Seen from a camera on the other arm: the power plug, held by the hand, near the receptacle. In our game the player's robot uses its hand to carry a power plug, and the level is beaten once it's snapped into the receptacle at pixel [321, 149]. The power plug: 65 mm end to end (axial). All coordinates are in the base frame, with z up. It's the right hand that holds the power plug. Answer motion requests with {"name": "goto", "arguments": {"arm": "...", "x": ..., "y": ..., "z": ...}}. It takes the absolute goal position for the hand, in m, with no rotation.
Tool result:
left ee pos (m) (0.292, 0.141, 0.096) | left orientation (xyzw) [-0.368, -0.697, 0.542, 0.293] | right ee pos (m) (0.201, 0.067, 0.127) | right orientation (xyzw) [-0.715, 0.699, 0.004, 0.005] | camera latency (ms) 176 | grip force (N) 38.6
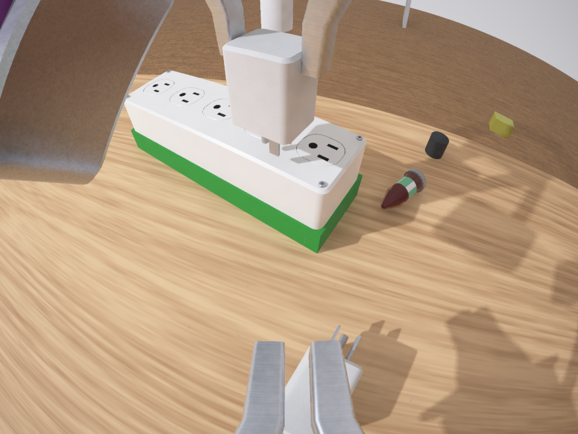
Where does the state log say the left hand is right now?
(0.292, 0.141, 0.096)
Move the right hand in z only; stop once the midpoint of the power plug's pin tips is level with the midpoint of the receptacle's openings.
{"name": "goto", "arguments": {"arm": "right", "x": 0.201, "y": 0.067, "z": 0.118}}
